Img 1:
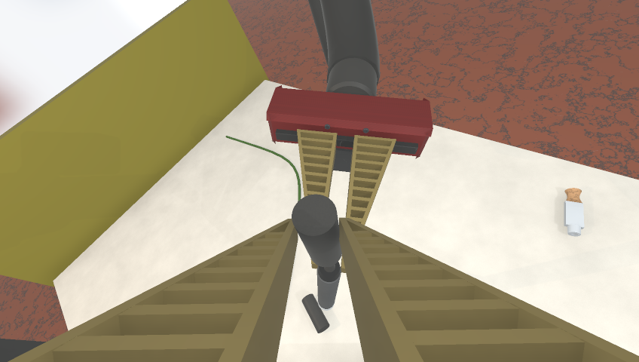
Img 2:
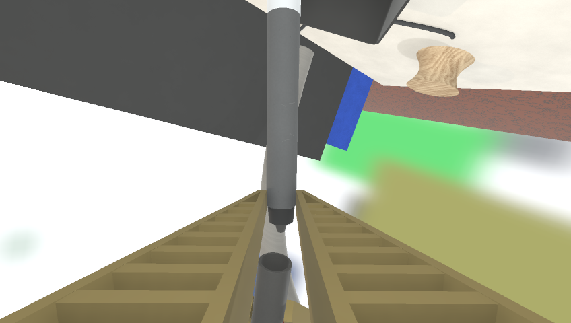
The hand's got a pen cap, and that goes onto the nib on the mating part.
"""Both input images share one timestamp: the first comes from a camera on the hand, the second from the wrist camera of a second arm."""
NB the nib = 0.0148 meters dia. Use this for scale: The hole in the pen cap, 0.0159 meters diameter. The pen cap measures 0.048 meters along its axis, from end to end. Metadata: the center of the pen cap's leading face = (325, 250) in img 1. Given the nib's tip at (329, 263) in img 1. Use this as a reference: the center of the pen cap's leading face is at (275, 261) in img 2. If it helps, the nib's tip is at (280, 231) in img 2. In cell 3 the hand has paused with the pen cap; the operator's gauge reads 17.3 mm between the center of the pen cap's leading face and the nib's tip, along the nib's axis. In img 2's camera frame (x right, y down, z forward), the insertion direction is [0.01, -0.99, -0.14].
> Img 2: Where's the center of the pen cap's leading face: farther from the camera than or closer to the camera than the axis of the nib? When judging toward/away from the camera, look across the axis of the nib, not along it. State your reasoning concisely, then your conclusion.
Img 2: leading end at (275, 261), nib at (280, 231)
Img 1: leading end at (325, 250), nib at (329, 263)
Let g be the gap along the axis, d the offset away from img 2's camera, and s the offset to the right in img 2
s ≈ -3.0 mm
In img 2 it looks 16.5 mm out along the axis: 0.92 g - 0.4 d = 16.5
In img 1 it looks 6.8 mm out along the axis: 0.31 g - 0.95 d - 0.04 s = 6.8
Solving: g = 17.3 mm, d = -1.4 mm
=> Closer
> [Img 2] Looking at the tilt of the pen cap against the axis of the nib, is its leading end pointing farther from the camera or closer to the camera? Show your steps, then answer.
Leading end at (275, 261)
30 mm back along its center line: (269, 307)
If it were straight, that would be at (274, 310)
The difference has a component of 2.4 px farther from the camera
At about 1.29 px/mm, that's 2.4 / 1.29 = 1.9 mm
Its tail end leans asin(1.9 / 30) = 4° that way, so its leading end points closer to the camera
=> Closer
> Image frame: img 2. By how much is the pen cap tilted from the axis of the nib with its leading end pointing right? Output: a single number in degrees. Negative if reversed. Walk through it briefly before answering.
Leading end at (275, 261)
30 mm back along its center line: (269, 307)
If it were straight, that would be at (274, 310)
The difference has a component of 5.7 px left
At about 1.74 px/mm, that's 5.7 / 1.74 = 3.3 mm
Its tail end leans asin(3.3 / 30) = 6° that way, so its leading end points right
=> 6
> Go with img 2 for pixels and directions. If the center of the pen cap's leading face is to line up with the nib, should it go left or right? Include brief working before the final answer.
Leading end at (275, 261), nib at (280, 231)
Gap along the axis ≈ 17.3 mm
Pushed straight on, it lands at (275, 232)
Its miss has a component of 5.5 px left
Scale that way ≈ 1.82 px/mm
Offset = 5.5 / 1.82 = 3.0 mm
=> Right
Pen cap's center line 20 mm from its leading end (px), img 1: (321, 237)
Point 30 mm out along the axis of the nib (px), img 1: (331, 245)
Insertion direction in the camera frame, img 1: [0.00, 0.56, 0.83]
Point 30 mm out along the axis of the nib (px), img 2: (280, 281)
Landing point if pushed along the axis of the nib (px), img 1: (325, 260)
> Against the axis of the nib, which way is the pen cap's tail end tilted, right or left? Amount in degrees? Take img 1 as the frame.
7° left
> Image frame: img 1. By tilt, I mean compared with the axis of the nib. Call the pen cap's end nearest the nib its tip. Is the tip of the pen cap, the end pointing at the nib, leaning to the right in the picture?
Yes
